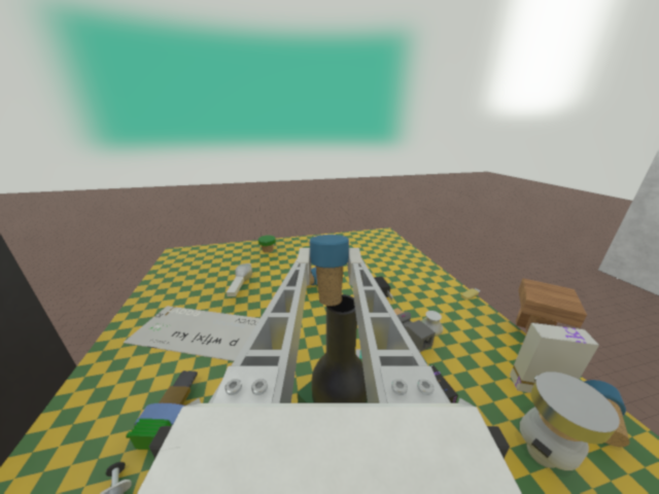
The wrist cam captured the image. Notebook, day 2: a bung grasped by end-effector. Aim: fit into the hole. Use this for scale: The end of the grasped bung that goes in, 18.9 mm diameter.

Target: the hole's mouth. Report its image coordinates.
[342, 303]

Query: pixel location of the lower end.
[330, 300]

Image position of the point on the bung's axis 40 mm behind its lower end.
[329, 246]

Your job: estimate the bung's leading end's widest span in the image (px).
22 px

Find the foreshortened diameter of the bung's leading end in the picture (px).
10 px

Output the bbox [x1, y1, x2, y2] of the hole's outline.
[328, 295, 355, 312]

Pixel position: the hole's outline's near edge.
[342, 312]

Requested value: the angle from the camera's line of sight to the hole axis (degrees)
53°

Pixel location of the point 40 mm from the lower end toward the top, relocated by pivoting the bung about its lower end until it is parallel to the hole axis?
[330, 249]

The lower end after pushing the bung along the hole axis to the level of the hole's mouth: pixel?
[330, 301]

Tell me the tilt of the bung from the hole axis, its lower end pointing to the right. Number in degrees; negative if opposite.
1

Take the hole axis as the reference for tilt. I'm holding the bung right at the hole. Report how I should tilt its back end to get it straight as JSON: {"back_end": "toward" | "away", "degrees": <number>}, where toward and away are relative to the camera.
{"back_end": "toward", "degrees": 10}
